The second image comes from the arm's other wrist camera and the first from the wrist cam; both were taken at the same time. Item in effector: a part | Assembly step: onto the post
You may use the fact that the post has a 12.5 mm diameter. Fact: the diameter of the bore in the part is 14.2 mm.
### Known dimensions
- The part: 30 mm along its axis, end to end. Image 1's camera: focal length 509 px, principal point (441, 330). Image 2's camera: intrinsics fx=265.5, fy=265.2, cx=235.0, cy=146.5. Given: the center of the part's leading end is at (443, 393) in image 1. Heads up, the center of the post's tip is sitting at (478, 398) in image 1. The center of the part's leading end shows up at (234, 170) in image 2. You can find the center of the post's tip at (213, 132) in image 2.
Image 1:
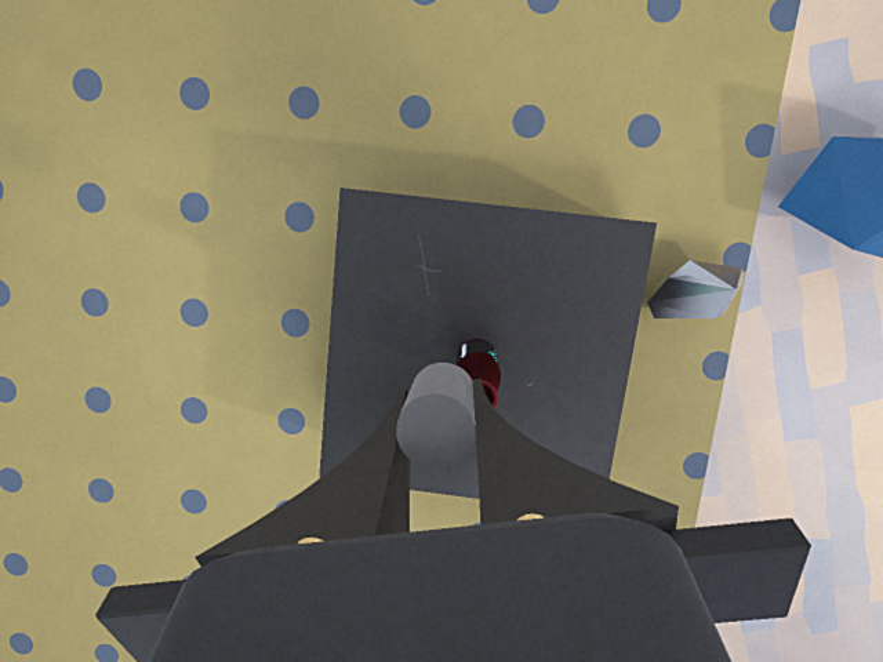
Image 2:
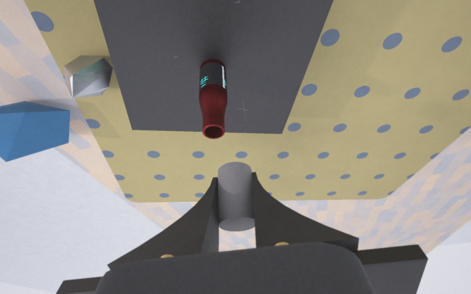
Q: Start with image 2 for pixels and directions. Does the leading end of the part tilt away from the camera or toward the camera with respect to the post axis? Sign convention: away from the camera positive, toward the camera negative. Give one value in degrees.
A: 0

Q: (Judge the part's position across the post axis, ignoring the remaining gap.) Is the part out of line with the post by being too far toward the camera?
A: No
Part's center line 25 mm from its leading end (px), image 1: (437, 424)
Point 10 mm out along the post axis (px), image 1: (479, 408)
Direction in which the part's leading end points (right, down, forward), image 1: [0.06, -0.18, 0.98]
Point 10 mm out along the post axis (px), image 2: (213, 146)
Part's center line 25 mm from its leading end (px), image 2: (237, 215)
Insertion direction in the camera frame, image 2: [-0.06, -0.79, 0.60]
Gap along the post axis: 21 mm
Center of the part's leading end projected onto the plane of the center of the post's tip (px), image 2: (232, 140)
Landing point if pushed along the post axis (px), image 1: (446, 374)
